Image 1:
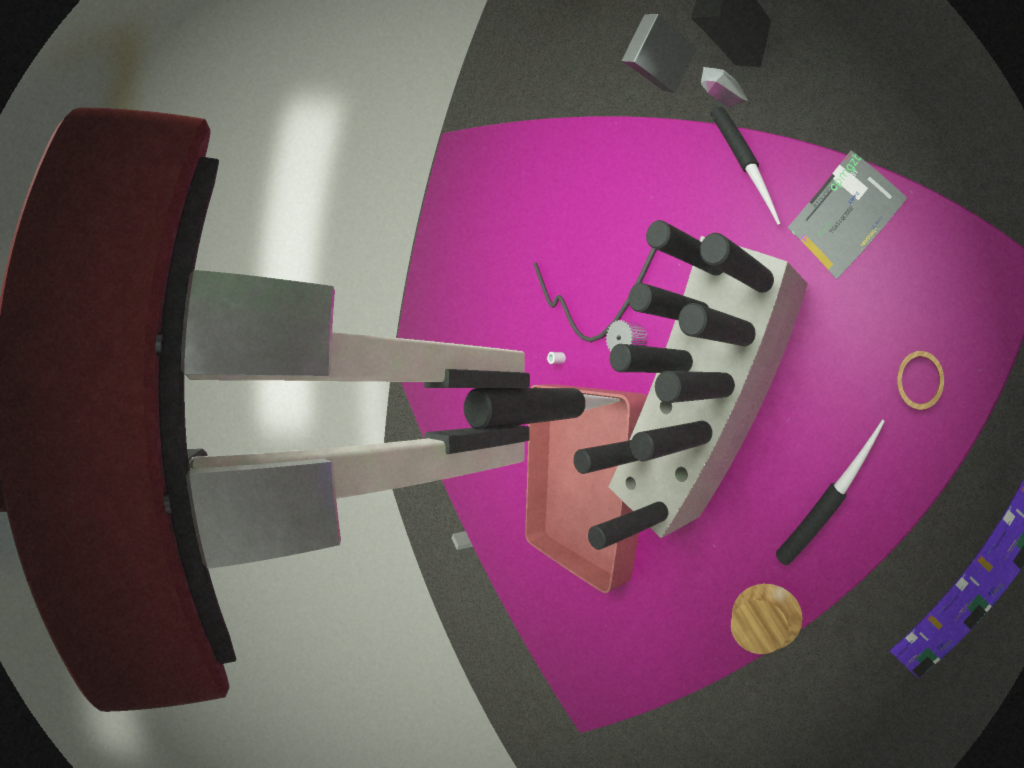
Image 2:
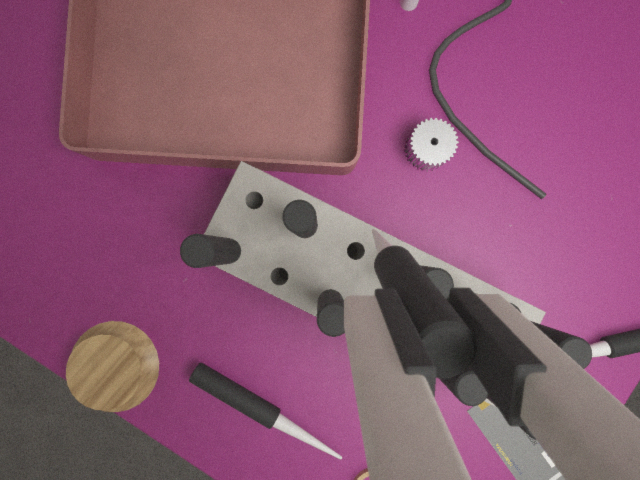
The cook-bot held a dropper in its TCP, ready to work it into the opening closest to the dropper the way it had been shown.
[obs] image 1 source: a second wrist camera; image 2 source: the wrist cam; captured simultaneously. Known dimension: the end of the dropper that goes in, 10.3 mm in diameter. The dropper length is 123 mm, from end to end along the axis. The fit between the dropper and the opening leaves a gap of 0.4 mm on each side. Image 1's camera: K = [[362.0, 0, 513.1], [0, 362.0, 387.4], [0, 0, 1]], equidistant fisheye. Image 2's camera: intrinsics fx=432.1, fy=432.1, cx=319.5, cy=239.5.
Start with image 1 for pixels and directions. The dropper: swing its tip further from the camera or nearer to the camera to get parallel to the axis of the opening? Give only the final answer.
nearer
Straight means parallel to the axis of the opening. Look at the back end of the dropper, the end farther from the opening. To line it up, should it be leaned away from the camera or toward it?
Away
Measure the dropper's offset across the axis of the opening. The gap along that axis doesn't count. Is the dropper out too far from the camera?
Yes
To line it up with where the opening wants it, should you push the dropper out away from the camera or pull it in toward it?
Pull in
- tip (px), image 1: [618, 400]
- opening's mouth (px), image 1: [665, 406]
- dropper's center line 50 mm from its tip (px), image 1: [578, 402]
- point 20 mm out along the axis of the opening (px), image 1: [649, 408]
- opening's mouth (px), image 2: [355, 250]
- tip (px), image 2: [373, 230]
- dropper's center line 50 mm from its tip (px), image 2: [391, 260]
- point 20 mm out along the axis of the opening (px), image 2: [358, 250]
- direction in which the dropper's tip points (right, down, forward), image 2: [-0.02, -0.26, 0.97]
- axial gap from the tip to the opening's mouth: 39.9 mm
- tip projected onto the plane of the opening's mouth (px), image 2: [365, 233]
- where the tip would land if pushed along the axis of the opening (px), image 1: [654, 397]
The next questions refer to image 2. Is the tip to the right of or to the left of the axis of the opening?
right
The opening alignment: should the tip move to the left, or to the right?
left
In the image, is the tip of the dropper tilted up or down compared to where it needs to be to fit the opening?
up
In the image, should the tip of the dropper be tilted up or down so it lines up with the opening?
down
